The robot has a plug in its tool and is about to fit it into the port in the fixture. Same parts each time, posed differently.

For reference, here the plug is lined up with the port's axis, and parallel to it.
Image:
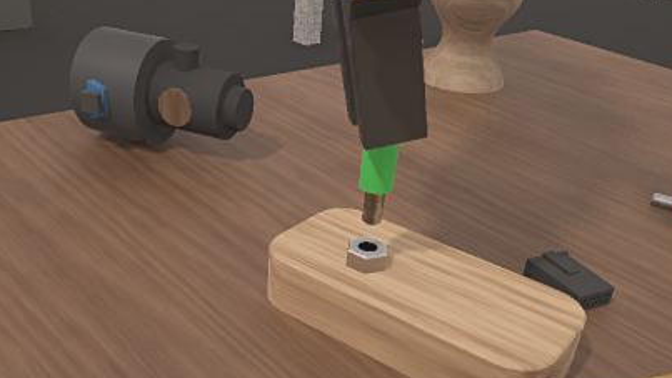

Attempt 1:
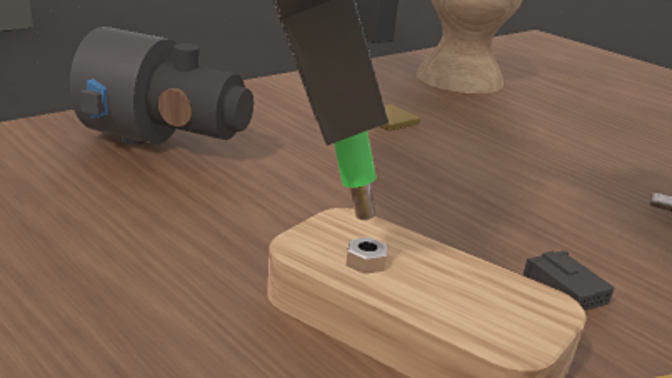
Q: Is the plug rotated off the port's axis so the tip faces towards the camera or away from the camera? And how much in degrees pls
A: 1° towards
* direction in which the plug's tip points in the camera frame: [0.21, 0.85, 0.48]

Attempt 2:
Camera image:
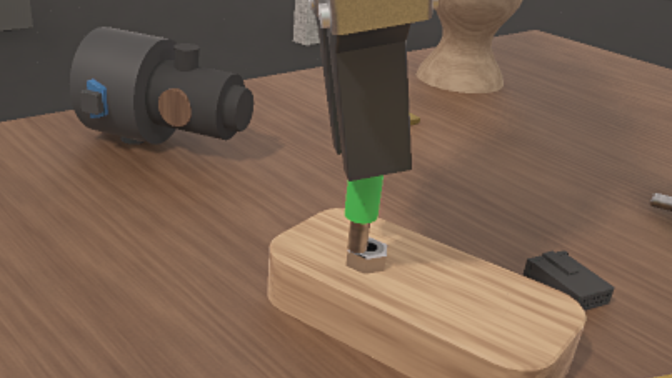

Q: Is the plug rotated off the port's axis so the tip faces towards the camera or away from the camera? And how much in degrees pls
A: 0°
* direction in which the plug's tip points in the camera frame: [-0.08, 0.84, 0.54]

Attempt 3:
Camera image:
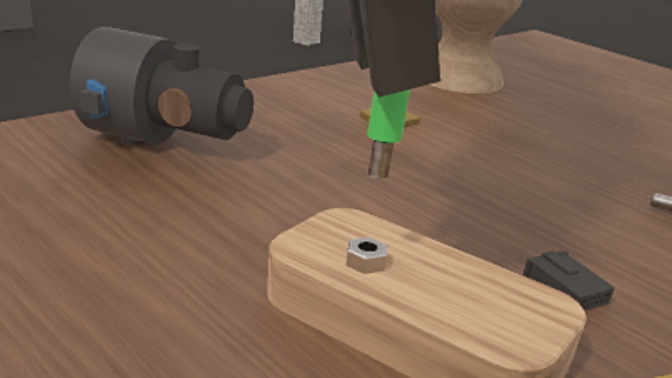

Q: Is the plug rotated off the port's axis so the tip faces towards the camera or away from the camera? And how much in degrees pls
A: 9° towards
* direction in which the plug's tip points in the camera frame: [-0.12, 0.90, 0.41]

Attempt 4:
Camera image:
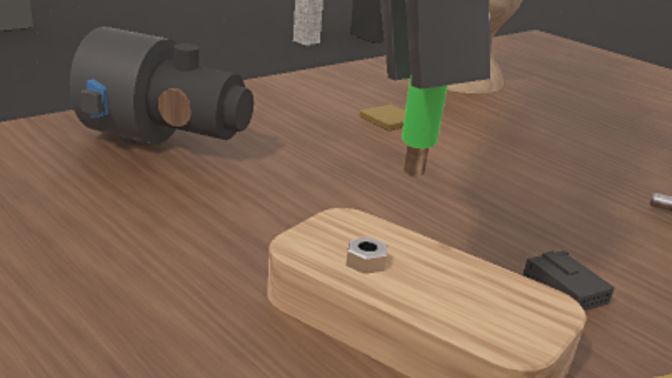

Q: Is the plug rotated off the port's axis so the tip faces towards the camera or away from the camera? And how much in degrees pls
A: 13° away
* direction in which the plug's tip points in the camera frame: [-0.04, 0.69, 0.72]

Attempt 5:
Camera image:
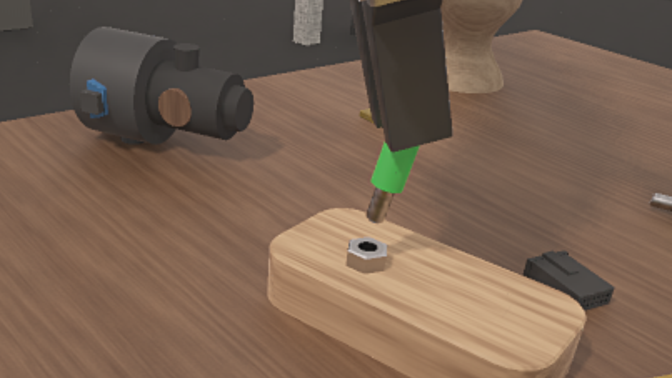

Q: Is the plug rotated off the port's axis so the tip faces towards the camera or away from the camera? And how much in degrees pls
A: 3° towards
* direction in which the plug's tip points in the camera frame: [-0.28, 0.82, 0.50]

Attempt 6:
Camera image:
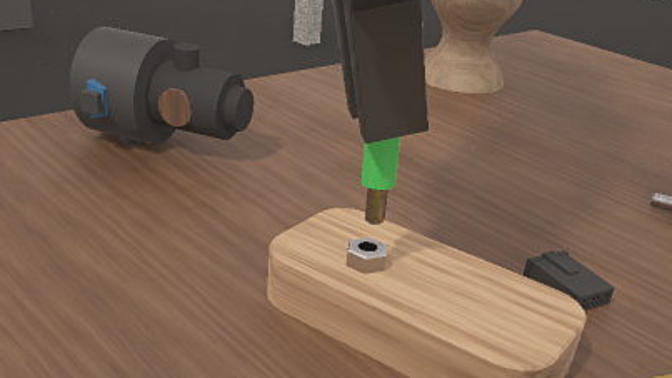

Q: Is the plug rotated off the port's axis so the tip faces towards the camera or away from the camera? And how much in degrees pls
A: 7° towards
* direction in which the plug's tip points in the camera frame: [-0.06, 0.90, 0.44]

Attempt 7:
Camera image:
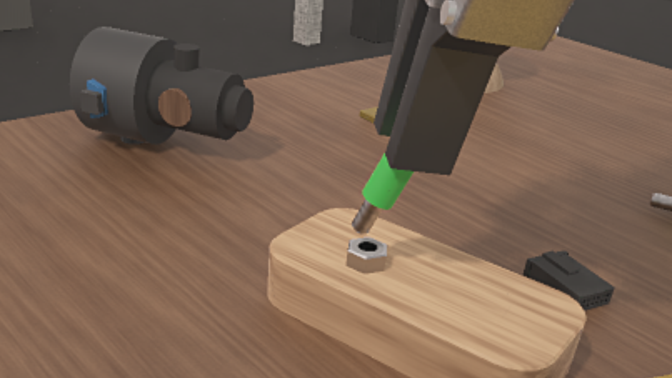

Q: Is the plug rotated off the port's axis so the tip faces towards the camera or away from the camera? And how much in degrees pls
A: 2° away
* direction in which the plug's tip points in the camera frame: [-0.42, 0.71, 0.56]
